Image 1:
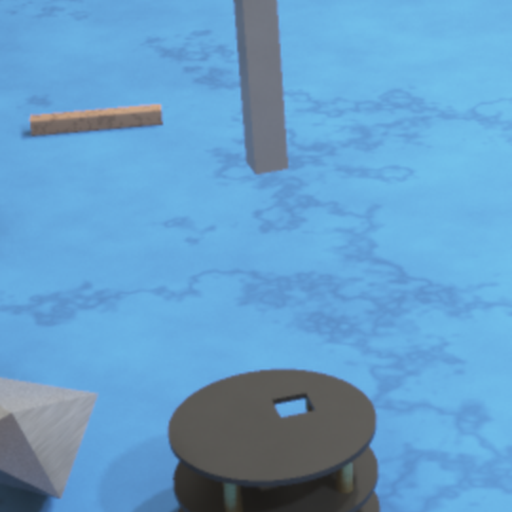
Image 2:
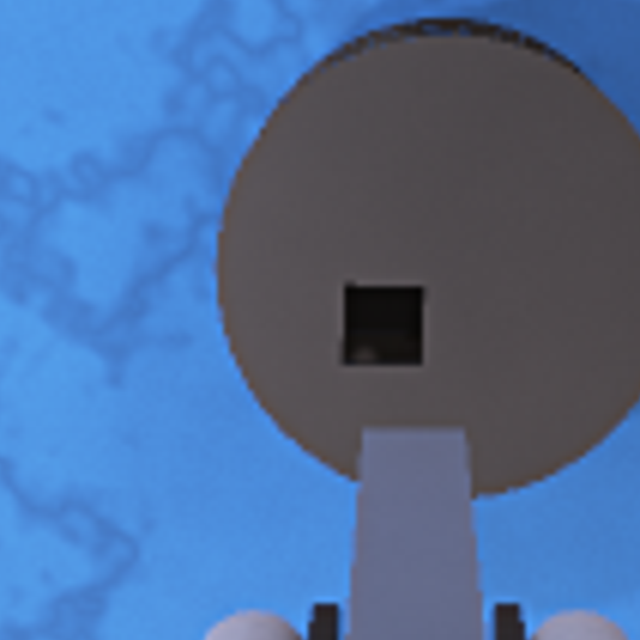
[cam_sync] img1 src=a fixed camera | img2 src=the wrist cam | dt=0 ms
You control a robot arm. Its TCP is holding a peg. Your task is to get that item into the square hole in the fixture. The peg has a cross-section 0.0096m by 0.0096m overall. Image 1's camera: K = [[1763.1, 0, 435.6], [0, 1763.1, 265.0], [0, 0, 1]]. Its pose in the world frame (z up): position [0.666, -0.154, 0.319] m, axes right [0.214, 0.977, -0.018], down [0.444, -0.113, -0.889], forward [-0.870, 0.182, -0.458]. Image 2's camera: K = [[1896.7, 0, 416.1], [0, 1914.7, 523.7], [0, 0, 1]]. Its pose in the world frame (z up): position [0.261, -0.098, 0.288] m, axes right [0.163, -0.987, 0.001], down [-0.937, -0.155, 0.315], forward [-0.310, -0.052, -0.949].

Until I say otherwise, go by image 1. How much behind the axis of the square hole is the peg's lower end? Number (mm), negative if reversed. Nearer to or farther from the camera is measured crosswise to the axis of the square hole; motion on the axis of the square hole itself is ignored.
-4.5
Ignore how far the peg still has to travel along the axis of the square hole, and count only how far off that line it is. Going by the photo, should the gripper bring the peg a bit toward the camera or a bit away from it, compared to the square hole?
A bit away from the camera, 4.5 mm.
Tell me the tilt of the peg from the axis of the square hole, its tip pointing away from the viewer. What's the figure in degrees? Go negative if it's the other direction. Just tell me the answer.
0
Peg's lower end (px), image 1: [267, 165]
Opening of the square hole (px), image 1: [293, 404]
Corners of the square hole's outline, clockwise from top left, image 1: [271, 399], [305, 392], [315, 410], [281, 417]
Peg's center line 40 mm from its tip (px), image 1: [257, 30]
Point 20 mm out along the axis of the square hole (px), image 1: [289, 348]
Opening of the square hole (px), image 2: [383, 326]
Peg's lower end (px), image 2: [414, 480]
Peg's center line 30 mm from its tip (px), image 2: [414, 595]
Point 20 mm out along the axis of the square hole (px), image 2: [380, 360]
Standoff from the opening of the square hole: 82.2 mm
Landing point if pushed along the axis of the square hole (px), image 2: [414, 300]
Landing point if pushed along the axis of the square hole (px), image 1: [283, 413]
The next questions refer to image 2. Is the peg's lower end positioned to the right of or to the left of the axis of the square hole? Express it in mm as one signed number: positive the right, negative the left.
4.2
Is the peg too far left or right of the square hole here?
right
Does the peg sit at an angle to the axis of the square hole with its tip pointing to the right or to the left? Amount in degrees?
0°
